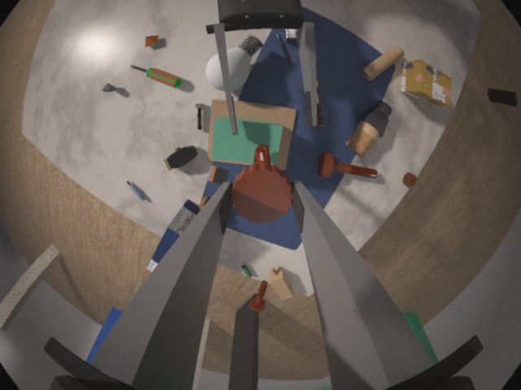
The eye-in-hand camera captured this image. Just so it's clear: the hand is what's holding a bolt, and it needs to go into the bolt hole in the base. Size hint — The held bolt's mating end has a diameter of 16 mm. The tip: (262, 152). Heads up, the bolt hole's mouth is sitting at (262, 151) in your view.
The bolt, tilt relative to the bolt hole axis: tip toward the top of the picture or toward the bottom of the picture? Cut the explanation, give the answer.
Up
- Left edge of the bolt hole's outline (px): (254, 151)
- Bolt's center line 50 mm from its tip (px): (262, 168)
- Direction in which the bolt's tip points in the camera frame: [0.01, -0.48, 0.88]
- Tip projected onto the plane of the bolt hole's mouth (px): (262, 150)
